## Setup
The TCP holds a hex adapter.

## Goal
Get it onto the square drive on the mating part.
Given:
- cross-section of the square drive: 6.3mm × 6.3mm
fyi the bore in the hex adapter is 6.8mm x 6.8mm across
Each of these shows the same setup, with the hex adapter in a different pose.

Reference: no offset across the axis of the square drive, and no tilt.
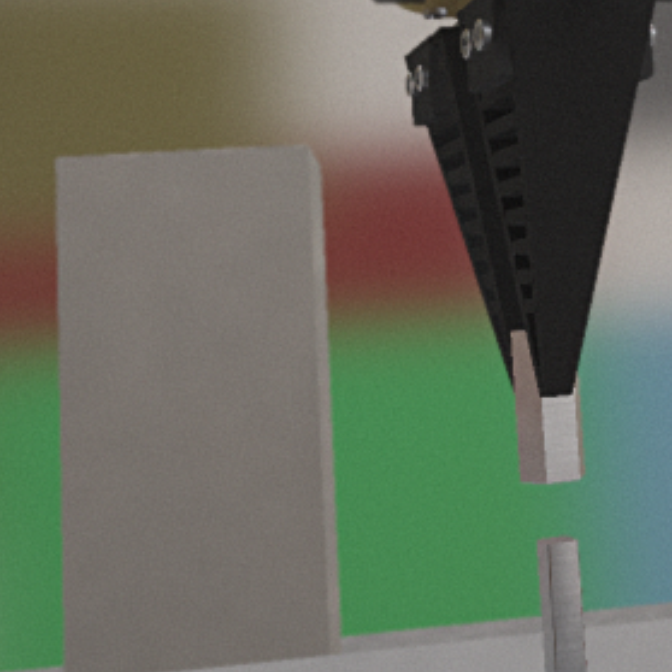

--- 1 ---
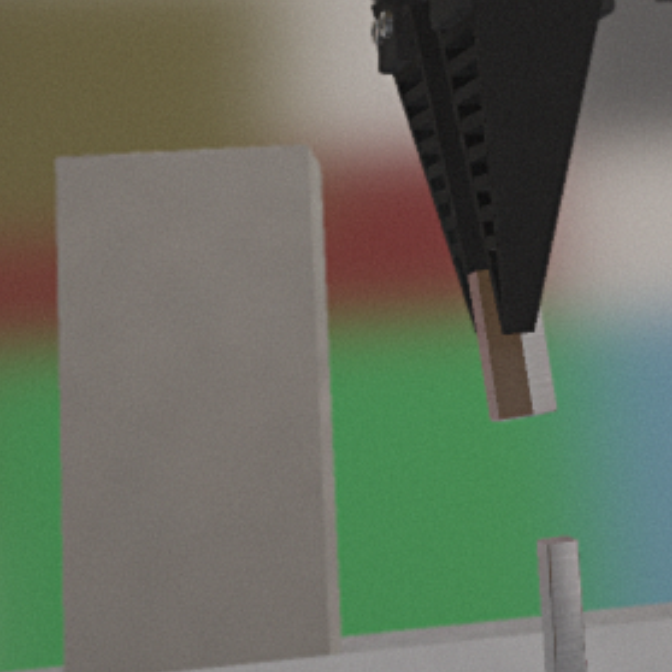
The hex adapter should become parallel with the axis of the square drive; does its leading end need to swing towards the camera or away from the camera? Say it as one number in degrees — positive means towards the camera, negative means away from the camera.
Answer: -3
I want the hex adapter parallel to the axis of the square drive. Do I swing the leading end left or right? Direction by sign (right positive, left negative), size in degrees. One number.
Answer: -6
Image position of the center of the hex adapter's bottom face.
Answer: (523, 416)
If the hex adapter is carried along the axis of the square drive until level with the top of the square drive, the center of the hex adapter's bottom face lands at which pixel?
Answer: (531, 543)
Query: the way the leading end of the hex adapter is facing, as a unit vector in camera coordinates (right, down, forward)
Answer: [0.17, 0.97, -0.17]

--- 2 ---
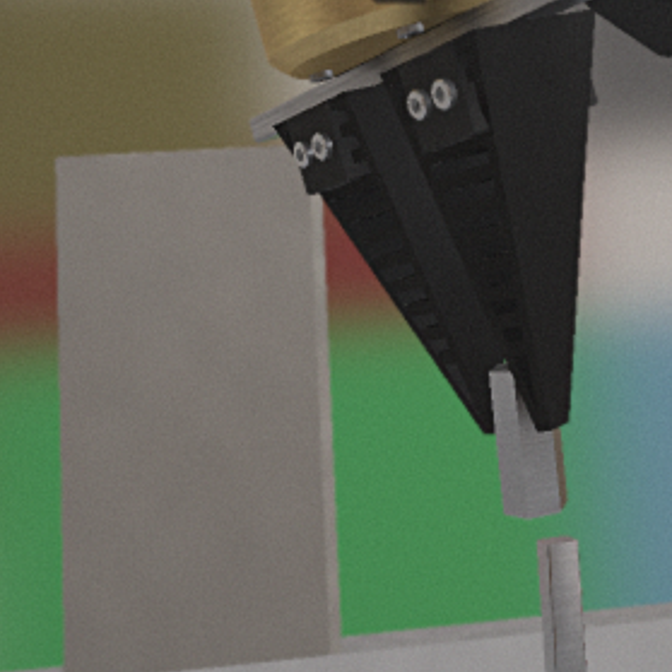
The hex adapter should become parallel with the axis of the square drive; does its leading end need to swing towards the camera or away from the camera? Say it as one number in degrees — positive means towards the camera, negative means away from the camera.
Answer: 8
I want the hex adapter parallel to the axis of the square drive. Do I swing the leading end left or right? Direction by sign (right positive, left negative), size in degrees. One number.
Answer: -2
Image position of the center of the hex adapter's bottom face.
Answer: (536, 508)
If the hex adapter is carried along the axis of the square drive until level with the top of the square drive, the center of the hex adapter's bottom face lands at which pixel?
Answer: (537, 532)
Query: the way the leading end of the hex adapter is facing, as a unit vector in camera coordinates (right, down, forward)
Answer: [0.10, 0.99, 0.01]

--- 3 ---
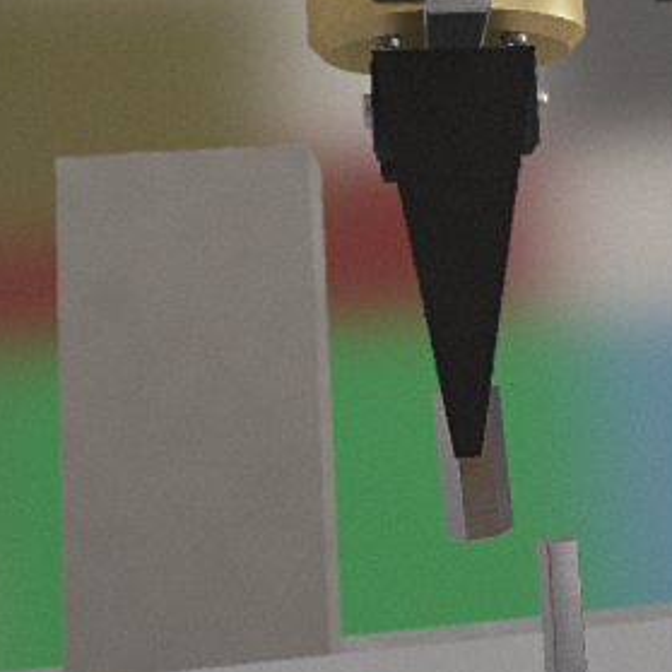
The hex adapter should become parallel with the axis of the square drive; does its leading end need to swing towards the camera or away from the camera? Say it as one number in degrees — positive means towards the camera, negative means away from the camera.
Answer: 3
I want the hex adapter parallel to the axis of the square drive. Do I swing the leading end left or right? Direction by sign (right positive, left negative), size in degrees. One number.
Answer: -3
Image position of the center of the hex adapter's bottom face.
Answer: (480, 533)
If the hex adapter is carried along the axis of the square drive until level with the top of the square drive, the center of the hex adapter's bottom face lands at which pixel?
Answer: (481, 537)
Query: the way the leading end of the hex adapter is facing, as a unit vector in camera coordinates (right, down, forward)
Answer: [0.11, 0.99, -0.08]

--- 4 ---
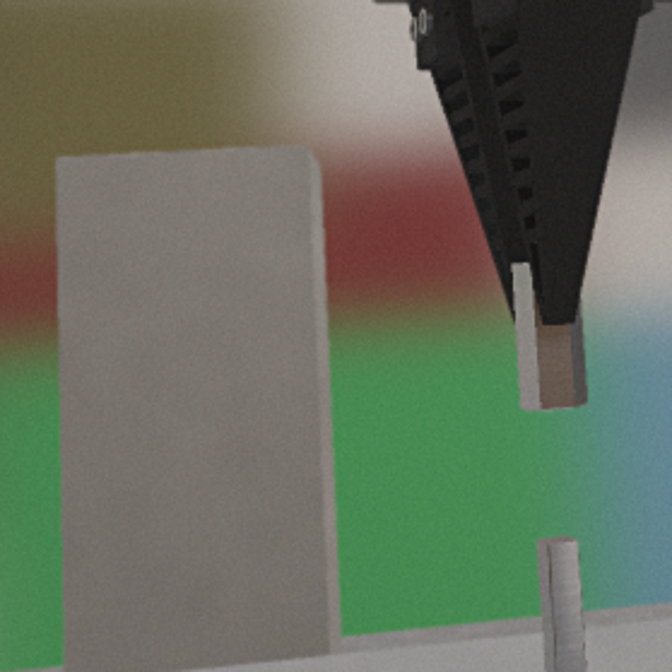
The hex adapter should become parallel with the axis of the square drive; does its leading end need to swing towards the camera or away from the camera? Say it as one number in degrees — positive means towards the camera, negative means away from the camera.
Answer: 0
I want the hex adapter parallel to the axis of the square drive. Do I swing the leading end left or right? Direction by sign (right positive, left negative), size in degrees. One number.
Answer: 0
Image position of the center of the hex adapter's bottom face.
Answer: (554, 407)
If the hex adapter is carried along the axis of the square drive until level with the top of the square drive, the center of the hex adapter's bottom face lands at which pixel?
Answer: (563, 535)
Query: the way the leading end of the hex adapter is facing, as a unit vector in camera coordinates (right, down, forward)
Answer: [0.07, 0.99, -0.13]

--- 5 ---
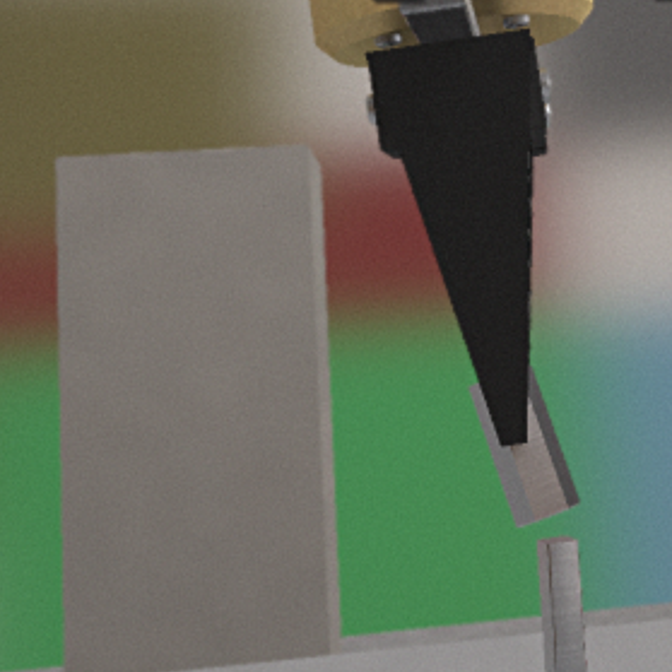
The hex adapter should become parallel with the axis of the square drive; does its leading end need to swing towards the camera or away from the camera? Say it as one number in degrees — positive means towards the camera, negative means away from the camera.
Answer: -7
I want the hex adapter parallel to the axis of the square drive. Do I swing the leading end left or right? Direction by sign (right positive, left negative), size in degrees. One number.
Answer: -16
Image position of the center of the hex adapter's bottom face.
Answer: (549, 515)
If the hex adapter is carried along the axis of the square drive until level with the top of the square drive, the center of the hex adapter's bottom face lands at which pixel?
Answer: (550, 536)
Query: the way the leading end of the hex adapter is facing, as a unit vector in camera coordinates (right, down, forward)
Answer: [0.35, 0.91, -0.23]

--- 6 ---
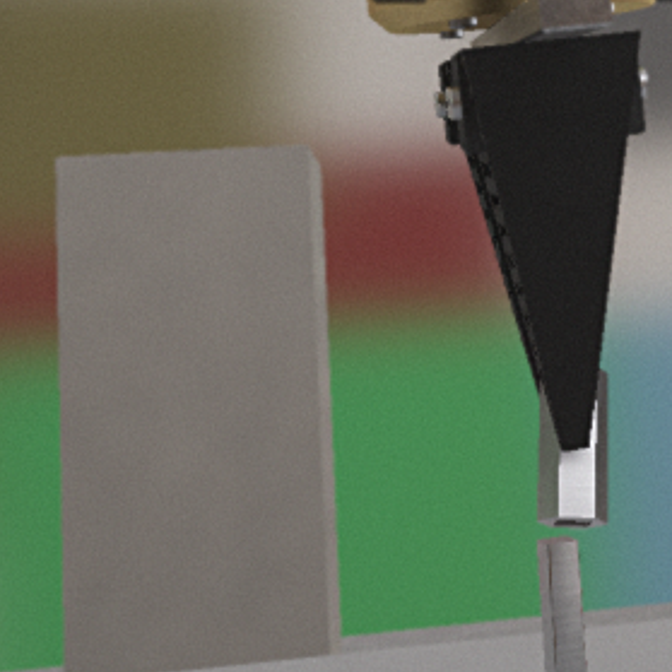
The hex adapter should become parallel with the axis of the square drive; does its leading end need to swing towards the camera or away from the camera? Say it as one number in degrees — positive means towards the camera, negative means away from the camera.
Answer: -19
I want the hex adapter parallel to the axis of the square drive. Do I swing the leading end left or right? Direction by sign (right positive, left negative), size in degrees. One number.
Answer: 5
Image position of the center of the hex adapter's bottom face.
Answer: (572, 523)
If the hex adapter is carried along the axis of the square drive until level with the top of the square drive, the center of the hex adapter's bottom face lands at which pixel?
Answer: (574, 547)
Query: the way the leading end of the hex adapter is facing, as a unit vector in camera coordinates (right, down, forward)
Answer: [-0.02, 0.90, -0.44]

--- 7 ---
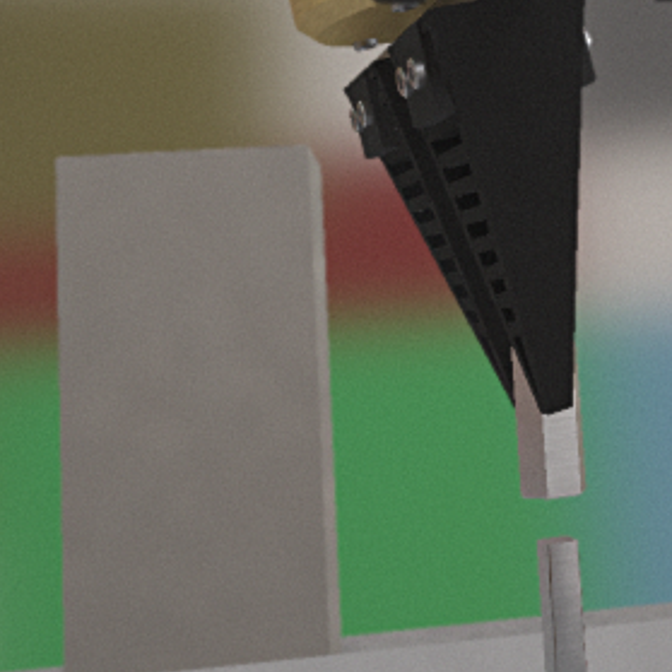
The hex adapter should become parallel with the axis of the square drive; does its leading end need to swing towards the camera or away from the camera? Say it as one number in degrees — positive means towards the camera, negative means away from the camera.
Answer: 0
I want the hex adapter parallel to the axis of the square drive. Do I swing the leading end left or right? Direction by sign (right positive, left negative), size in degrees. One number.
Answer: 0
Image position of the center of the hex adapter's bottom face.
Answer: (554, 493)
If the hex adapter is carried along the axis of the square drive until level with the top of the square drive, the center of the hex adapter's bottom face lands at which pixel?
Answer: (557, 540)
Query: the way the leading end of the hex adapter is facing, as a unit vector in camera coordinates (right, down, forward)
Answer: [0.07, 0.99, -0.13]
